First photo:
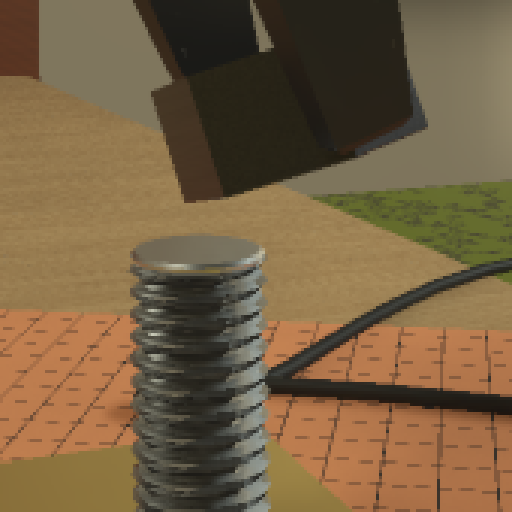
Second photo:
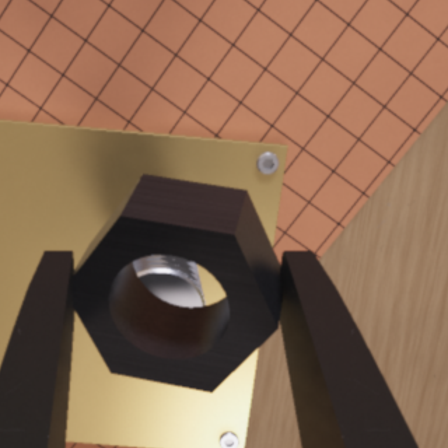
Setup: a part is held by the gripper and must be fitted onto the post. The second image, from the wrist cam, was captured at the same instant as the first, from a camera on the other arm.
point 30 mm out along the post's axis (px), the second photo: x=163, y=365
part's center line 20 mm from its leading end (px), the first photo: x=268, y=55
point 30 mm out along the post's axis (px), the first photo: x=194, y=72
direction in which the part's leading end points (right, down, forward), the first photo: [0.30, 0.94, -0.13]
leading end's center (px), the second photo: x=186, y=259
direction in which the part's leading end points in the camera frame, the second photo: [0.23, -0.50, 0.84]

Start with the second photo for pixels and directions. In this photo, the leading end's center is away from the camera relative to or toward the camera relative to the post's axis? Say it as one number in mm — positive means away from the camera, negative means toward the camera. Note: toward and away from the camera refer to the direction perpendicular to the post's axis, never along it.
-17
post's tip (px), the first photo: x=197, y=249
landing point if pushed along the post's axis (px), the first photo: x=305, y=244

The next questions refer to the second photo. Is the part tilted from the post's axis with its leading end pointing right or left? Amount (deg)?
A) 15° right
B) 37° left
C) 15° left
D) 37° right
A

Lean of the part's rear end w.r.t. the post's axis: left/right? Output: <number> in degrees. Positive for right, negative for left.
-15
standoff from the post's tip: 13 mm
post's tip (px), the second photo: x=159, y=314

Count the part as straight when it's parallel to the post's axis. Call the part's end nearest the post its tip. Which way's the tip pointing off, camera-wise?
Toward the camera.

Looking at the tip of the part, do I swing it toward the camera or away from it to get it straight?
Away
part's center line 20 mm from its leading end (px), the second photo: x=168, y=307
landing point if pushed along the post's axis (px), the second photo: x=182, y=243
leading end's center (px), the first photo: x=304, y=166

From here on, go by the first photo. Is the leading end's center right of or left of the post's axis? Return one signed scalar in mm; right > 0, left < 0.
19

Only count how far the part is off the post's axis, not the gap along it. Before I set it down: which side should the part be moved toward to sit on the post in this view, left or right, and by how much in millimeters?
Left, 19 millimeters
